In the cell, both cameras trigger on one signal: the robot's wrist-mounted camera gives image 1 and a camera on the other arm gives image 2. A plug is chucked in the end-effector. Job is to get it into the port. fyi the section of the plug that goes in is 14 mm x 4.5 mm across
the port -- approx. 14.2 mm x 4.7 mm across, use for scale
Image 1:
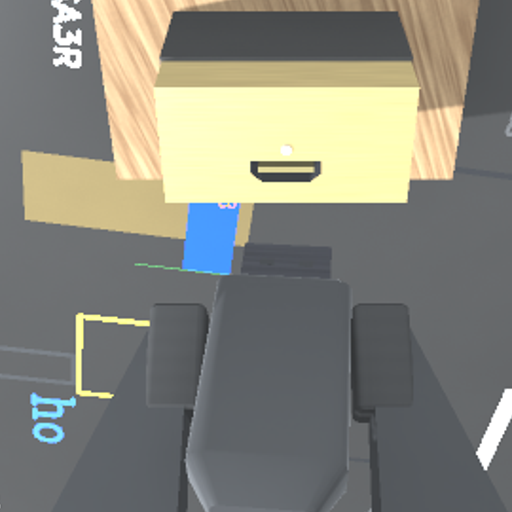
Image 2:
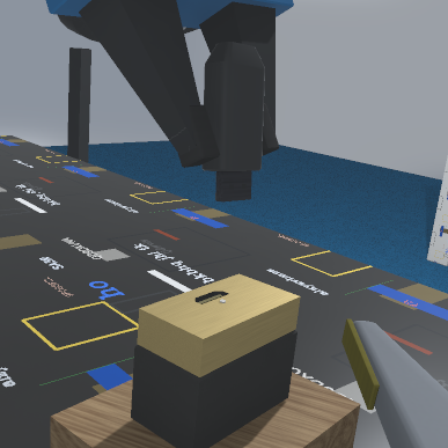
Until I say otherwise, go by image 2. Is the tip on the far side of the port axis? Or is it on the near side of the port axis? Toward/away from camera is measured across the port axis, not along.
near side
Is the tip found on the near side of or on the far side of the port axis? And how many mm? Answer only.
2.9 mm to the near side
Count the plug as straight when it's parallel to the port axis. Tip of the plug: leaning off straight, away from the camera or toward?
Toward
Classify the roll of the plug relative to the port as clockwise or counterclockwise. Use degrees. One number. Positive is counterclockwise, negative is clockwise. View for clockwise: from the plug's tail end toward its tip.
0
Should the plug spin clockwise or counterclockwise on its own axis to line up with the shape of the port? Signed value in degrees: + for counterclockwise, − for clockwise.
0
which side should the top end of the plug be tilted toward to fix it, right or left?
right
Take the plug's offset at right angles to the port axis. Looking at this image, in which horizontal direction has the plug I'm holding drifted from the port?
To the right.
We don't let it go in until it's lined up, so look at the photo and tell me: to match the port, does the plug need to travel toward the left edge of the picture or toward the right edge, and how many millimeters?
Toward the left edge, 3.6 mm
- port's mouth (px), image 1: (286, 171)
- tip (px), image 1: (288, 253)
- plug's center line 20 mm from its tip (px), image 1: (278, 351)
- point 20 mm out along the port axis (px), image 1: (286, 229)
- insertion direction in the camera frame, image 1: [0.00, -0.59, 0.81]
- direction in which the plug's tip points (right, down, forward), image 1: [0.08, -0.69, 0.72]
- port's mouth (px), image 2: (210, 296)
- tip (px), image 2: (231, 200)
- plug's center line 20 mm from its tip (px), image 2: (233, 133)
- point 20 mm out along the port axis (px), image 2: (215, 238)
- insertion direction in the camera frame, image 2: [-0.06, 0.96, 0.29]
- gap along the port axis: 33.4 mm
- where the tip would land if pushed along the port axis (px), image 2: (221, 301)
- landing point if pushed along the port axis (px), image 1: (286, 151)
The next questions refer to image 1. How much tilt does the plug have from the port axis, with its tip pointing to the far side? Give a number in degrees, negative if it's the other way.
-8
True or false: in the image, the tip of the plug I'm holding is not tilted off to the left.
True
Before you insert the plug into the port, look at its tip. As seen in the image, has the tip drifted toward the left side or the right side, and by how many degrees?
The right side, 5 degrees
